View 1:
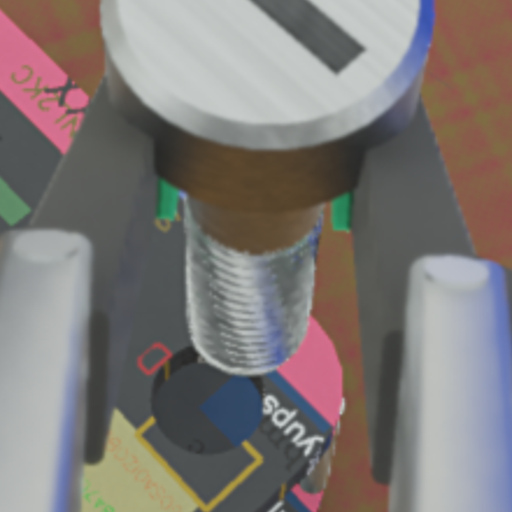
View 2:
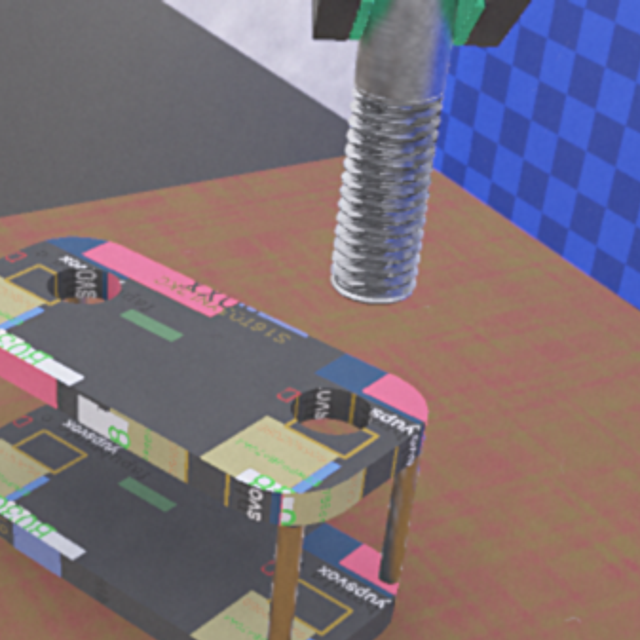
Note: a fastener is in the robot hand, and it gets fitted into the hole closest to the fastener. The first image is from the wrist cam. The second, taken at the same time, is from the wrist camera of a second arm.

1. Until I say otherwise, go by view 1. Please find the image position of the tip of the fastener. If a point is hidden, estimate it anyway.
[247, 319]

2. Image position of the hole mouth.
[208, 397]

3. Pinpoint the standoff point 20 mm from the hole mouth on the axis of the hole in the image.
[208, 346]

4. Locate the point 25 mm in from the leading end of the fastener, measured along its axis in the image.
[252, 239]

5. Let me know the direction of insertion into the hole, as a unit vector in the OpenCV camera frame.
[-0.03, 0.54, 0.84]

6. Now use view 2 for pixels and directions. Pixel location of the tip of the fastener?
[372, 285]

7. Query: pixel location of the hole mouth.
[332, 410]

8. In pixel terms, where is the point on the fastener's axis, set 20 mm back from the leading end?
[385, 184]

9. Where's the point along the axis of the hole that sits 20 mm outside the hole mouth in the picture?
[342, 321]

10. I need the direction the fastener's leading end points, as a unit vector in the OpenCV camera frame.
[-0.05, 0.78, 0.63]

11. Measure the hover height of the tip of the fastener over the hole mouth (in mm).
26.9

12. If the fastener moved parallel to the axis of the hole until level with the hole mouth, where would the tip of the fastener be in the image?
[355, 407]

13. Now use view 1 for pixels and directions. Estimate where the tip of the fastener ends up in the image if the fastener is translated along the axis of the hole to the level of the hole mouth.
[242, 390]

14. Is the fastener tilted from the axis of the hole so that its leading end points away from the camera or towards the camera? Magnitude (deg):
0.0 degrees

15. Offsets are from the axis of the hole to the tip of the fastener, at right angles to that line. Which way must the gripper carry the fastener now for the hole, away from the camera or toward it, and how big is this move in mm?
Toward the camera, 1.2 mm.

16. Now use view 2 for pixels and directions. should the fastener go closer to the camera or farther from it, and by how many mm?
closer to the camera, 2.2 mm

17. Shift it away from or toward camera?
Toward

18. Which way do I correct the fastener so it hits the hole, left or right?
left

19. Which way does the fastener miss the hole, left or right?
right
